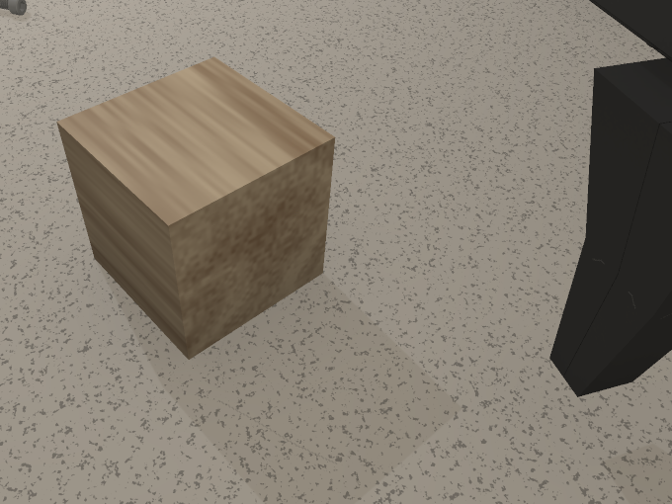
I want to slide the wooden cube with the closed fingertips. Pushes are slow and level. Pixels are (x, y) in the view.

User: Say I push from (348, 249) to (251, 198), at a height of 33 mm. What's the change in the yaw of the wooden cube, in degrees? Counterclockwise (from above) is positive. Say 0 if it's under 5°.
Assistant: 13
